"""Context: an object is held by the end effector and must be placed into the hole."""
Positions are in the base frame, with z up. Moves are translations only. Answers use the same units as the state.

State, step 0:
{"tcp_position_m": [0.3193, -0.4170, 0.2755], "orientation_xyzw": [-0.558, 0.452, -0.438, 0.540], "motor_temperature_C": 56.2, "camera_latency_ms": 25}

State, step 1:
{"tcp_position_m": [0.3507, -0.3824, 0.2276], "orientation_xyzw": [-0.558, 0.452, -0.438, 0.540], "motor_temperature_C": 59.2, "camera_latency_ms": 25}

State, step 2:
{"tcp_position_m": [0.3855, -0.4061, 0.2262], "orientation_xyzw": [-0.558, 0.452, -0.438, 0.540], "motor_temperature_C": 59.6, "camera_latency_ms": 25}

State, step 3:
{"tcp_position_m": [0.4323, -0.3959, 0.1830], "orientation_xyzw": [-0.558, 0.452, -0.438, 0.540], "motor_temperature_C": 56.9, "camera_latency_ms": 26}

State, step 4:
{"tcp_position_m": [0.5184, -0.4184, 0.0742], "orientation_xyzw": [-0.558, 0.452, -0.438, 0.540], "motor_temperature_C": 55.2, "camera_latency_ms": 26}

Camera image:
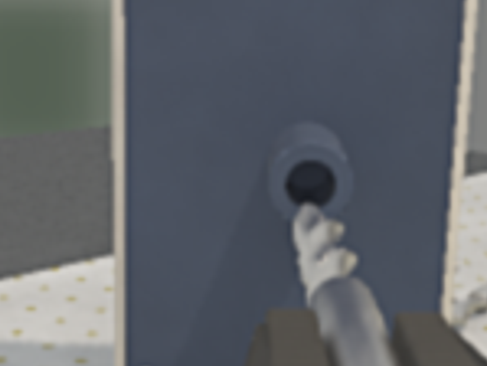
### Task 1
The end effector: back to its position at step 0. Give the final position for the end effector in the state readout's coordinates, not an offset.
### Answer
[0.3193, -0.4170, 0.2755]
